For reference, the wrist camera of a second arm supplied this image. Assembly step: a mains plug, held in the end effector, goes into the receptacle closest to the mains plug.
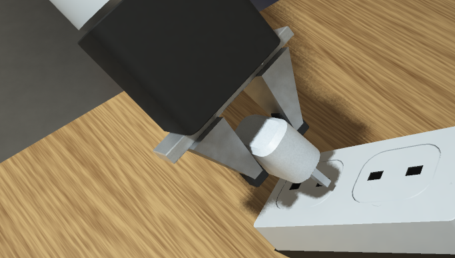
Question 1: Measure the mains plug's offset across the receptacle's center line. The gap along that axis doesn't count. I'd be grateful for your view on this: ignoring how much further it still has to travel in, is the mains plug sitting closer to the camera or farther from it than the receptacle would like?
closer
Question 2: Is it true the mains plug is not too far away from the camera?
Yes
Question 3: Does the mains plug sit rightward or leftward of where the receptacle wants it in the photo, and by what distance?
Rightward, 3.9 mm
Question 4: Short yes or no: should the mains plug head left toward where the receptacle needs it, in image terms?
Yes
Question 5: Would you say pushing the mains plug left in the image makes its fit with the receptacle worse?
No
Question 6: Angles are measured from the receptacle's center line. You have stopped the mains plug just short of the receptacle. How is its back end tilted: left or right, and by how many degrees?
Left, 8°
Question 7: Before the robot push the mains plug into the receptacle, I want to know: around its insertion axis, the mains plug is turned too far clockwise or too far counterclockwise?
Too far clockwise
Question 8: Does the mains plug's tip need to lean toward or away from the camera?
It needs to lean toward the camera.
